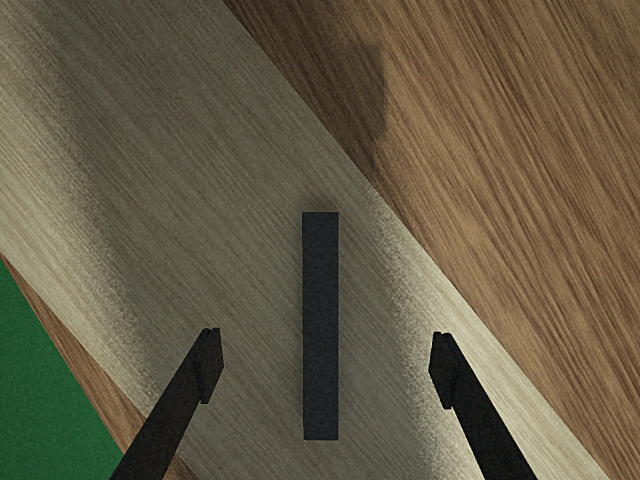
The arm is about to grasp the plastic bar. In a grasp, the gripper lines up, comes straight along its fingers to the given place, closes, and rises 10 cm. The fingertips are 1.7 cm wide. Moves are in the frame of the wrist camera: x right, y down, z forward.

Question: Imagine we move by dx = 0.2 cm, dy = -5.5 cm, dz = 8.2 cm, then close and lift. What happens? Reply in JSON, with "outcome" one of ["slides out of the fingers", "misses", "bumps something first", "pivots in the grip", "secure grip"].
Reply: {"outcome": "misses"}

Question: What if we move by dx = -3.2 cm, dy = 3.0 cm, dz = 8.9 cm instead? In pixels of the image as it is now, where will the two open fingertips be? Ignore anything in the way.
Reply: (213, 348) and (330, 350)

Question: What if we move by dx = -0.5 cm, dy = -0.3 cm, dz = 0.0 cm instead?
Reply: (208, 338) and (416, 341)
